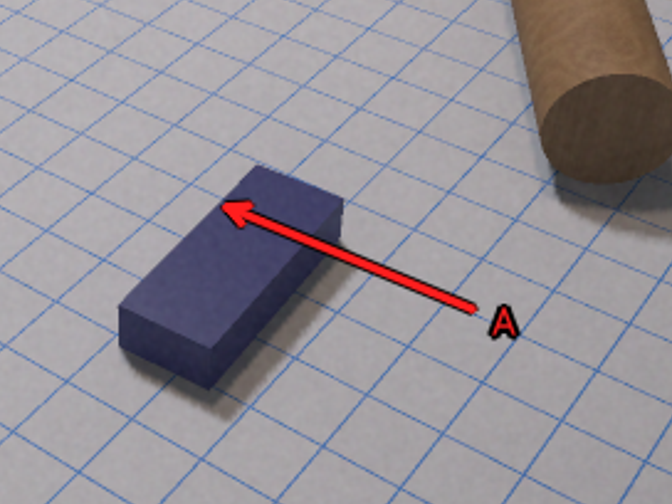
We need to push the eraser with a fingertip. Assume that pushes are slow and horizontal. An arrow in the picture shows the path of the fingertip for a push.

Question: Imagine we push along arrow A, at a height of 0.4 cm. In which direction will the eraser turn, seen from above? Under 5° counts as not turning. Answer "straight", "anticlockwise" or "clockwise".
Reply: anticlockwise
